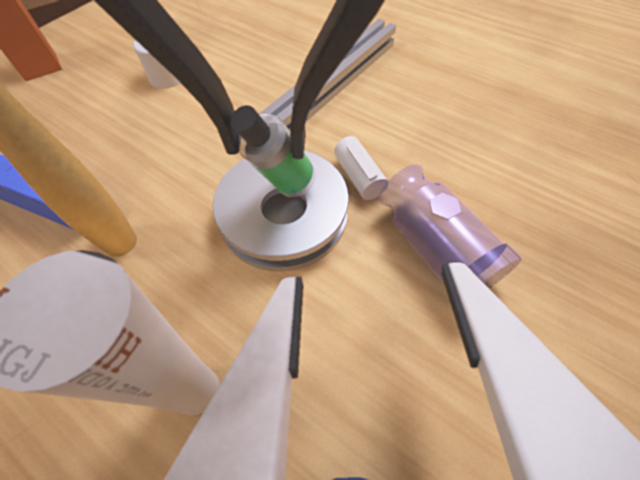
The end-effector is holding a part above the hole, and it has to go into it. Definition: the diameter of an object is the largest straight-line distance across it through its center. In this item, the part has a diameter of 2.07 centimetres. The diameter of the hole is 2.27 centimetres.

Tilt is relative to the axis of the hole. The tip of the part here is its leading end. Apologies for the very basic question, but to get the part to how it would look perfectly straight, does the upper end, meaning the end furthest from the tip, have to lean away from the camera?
Yes
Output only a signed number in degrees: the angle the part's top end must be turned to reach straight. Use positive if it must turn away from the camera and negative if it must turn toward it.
14
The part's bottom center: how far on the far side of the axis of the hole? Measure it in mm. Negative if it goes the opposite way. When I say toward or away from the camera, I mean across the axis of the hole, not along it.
+11.2
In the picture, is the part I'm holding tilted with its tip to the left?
No
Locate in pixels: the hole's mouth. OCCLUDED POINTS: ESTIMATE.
[284, 205]
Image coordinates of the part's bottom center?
[297, 178]
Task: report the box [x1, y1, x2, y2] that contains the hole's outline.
[260, 186, 307, 224]
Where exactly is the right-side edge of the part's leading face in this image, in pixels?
[313, 174]
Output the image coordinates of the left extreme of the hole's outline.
[260, 207]
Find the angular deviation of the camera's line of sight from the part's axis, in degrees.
32
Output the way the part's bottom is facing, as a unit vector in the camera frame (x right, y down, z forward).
[0.29, 0.24, 0.93]
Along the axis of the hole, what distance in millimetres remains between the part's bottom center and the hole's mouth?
4.9 mm
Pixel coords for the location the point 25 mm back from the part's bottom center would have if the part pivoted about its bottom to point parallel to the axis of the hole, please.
[293, 140]
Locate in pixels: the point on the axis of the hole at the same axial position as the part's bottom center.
[282, 198]
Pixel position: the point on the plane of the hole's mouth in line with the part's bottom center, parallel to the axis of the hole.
[297, 185]
